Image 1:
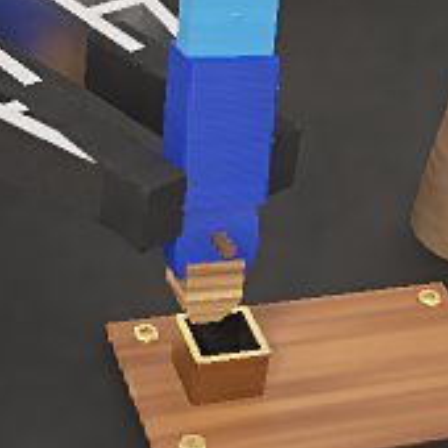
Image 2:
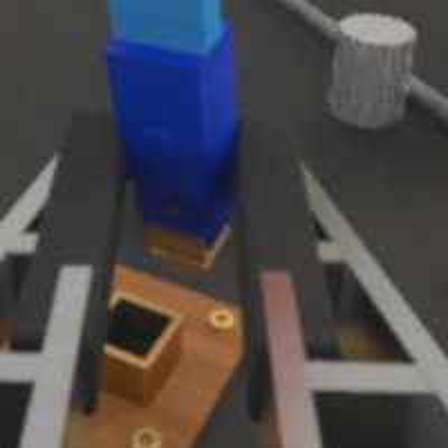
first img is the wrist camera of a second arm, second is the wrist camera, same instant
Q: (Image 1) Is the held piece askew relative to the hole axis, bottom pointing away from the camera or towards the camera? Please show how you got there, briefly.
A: Bottom at (201, 315)
30 mm back along its center line: (217, 127)
If it were straight, that would be at (221, 144)
The difference has a component of 18.6 px away from the camera
At about 3.57 px/mm, that's 18.6 / 3.57 = 5.2 mm
Its top leans asin(5.2 / 30) = 10° that way, so its bottom points towards the camera
So: towards
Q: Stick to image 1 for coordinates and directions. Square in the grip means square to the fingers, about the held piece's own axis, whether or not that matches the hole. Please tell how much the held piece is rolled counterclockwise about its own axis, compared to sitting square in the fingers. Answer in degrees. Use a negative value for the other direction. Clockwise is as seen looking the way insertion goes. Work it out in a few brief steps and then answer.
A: Across its bottom, its midline runs from (187, 316) to (215, 313)
Square in the fingers, that would run from (190, 319) to (212, 311)
So it's rolled about 25° clockwise
So: -25
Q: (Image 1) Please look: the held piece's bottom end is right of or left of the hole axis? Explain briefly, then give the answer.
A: Bottom at (201, 315), hole at (222, 333)
Gap along the axis ≈ 10.2 mm
Pushed straight in, it lands at (195, 368)
Its miss has a component of 22.9 px left
Scale that way ≈ 6.41 px/mm
Offset = 22.9 / 6.41 = 3.6 mm
So: left
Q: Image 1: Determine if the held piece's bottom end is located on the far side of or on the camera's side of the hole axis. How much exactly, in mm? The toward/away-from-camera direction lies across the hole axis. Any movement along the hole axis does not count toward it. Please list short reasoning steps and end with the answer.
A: Image 1: bottom at (201, 315), hole at (222, 333)
Image 2: bottom at (193, 262), hole at (132, 327)
Let g be the gap along the axis, d the offset away from image 1's camera, and s the offset to the right in image 1
s ≈ -3.6 mm
In image 1 it looks 2.3 mm out along the axis: 0.79 g + 0.62 d + 0.01 s = 2.3
In image 2 it looks 9.4 mm out along the axis: 0.71 g - 0.44 d + 0.55 s = 9.4
Solving: g = 10.3 mm, d = -9.3 mm
So: camera's side, 9.3 mm
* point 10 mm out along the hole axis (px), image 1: (229, 282)
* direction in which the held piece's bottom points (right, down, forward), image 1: [-0.10, 0.94, 0.31]
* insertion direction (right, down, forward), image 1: [-0.12, 0.87, 0.47]
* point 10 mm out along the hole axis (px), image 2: (131, 277)
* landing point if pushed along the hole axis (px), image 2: (191, 312)
